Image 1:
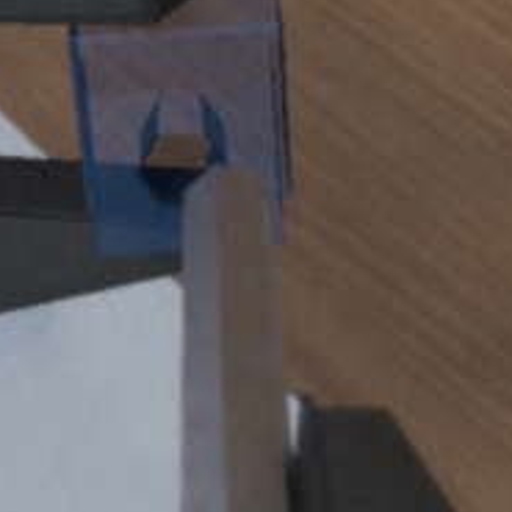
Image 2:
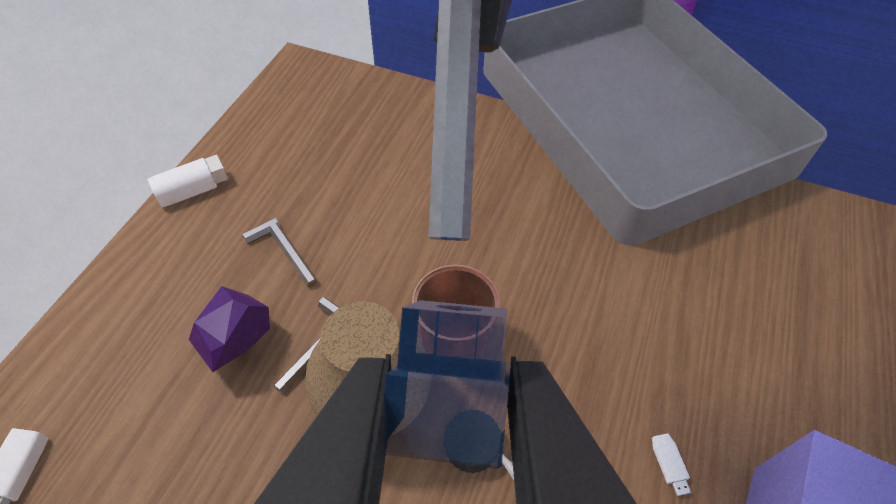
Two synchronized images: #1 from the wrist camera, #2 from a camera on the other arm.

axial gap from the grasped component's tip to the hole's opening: 12.4 mm
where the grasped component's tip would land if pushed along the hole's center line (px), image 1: [222, 138]
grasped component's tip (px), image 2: [449, 240]
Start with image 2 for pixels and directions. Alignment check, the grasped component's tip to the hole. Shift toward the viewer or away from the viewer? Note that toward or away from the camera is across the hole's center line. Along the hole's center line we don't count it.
toward
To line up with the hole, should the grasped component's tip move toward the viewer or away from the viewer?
toward
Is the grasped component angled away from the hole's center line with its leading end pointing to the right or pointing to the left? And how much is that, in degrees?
right, 2 deg
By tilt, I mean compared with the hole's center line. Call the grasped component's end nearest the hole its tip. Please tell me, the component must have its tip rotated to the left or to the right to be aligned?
To the left.
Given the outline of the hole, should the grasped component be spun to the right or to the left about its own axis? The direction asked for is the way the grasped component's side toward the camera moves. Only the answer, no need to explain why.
right
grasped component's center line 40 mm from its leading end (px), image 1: [238, 468]
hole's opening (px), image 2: [458, 308]
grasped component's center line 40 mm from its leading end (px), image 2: [458, 30]
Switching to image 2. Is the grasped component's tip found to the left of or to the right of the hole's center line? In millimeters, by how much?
left, 2.9 mm
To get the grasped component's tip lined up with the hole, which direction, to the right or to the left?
right
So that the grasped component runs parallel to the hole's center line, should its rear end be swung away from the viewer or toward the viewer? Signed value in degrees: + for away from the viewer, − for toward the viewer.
1
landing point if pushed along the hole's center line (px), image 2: [443, 304]
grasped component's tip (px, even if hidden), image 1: [226, 200]
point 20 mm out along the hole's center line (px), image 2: [468, 199]
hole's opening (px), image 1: [183, 171]
